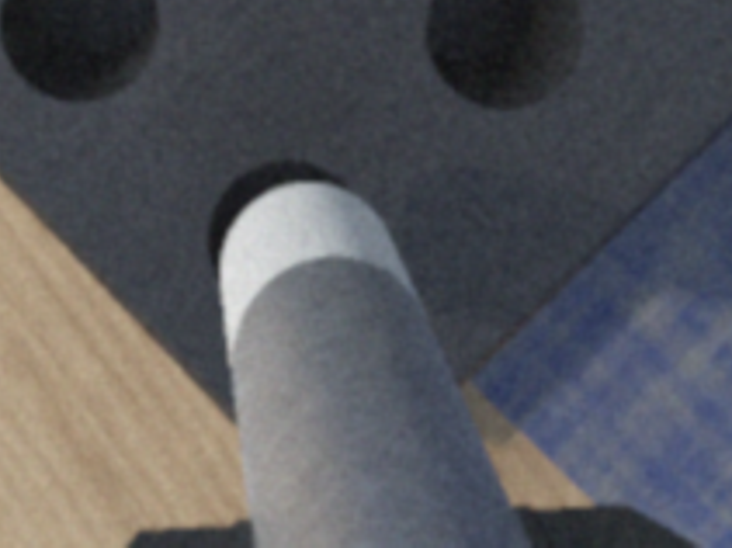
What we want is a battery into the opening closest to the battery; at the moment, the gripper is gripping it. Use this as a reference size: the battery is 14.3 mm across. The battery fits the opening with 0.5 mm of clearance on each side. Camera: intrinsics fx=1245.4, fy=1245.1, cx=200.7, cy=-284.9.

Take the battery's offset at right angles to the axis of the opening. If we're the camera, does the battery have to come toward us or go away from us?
away from us
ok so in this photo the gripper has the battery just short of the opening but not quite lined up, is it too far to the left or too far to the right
too far to the right
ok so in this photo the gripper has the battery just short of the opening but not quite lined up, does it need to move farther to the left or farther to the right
farther to the left
